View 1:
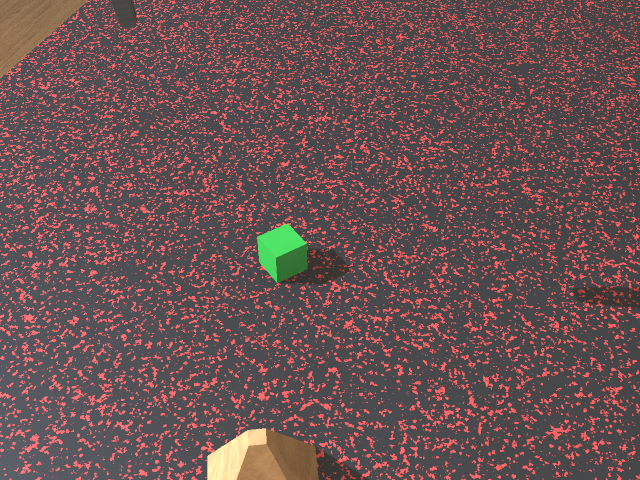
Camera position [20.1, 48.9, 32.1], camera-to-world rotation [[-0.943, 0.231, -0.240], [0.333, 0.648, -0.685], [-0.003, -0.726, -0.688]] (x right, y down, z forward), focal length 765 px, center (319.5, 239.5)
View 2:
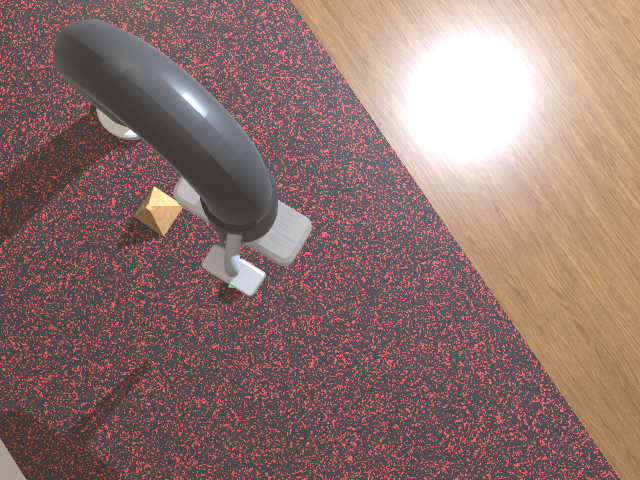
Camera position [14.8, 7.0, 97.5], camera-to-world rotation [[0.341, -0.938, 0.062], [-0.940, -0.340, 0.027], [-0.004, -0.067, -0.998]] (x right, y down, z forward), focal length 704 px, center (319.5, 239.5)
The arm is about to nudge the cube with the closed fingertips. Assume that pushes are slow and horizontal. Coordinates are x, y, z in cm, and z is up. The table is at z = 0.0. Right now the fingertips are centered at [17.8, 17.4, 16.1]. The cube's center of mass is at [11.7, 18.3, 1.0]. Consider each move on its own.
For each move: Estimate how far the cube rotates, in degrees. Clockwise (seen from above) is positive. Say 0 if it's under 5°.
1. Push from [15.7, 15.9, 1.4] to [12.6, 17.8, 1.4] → 0
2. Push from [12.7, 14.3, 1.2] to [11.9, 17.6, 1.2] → 0
